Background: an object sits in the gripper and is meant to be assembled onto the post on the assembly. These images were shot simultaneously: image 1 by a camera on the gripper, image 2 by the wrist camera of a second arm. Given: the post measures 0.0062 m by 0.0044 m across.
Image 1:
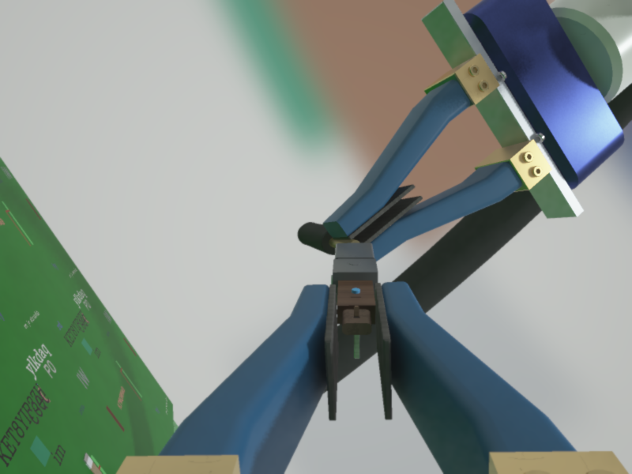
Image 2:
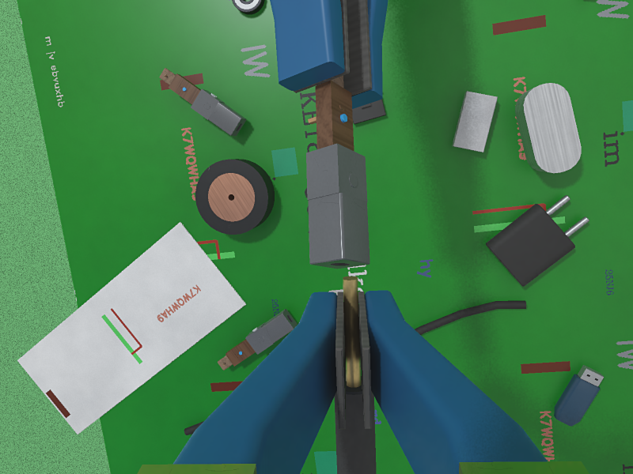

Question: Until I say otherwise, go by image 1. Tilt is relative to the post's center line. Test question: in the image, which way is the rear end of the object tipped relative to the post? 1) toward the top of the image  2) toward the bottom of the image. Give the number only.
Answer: 2

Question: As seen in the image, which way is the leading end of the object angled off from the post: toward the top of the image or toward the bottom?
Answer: top

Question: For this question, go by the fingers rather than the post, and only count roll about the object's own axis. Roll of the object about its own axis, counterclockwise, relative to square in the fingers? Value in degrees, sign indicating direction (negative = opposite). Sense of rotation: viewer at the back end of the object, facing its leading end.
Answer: -2

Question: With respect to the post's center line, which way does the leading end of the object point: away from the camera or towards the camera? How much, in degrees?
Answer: 10° away

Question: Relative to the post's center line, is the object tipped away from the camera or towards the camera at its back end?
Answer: Towards

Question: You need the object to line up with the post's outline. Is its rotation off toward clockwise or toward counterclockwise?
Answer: It's off toward clockwise.

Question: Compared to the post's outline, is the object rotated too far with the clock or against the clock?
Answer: with

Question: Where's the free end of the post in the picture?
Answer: (353, 246)

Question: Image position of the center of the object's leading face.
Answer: (354, 258)

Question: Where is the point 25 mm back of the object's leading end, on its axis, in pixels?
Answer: (354, 279)

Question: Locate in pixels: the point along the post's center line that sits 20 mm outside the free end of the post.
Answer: (368, 251)

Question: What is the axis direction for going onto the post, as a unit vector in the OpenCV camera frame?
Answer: [-0.20, -0.06, 0.98]

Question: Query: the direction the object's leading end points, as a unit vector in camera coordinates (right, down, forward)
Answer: [0.06, -0.26, 0.96]

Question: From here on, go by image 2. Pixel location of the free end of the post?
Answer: (350, 278)

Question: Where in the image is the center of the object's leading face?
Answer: (340, 264)

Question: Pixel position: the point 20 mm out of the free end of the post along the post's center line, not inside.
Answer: (348, 210)

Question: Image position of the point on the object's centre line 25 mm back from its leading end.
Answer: (337, 185)

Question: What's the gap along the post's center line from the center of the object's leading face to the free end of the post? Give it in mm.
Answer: 4 mm

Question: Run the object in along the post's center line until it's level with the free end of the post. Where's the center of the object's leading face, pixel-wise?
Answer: (340, 276)

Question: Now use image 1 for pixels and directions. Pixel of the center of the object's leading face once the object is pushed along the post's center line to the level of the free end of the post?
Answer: (351, 257)
